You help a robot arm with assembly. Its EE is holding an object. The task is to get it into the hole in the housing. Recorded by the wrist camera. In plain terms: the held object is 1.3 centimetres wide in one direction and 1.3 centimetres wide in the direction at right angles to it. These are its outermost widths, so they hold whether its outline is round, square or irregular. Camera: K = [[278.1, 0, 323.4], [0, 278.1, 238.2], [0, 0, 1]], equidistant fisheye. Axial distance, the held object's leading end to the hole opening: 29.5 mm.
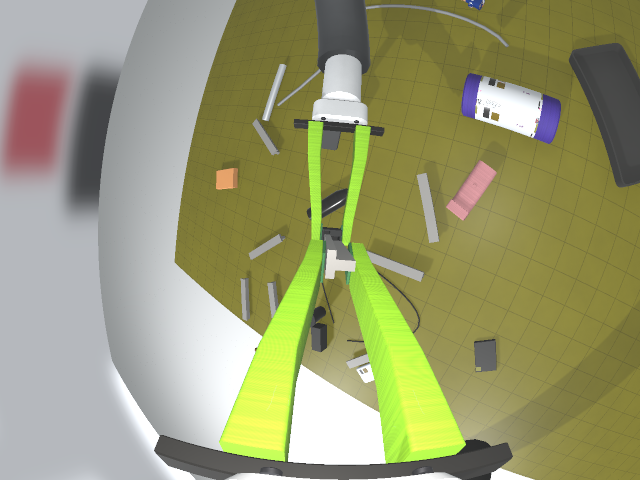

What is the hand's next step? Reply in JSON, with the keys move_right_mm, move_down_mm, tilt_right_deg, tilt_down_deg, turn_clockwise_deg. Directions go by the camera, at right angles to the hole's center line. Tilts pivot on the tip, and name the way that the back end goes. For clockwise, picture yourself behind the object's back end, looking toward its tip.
{"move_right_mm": 0.2, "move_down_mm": -0.2, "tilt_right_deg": 0, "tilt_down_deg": 0, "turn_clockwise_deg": 0}
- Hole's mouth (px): [331, 239]
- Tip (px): [332, 243]
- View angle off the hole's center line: 6°
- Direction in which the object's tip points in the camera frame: [-0.01, -0.09, 1.00]
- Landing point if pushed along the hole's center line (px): [331, 239]
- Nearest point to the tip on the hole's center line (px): [332, 243]
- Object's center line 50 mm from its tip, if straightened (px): [335, 252]
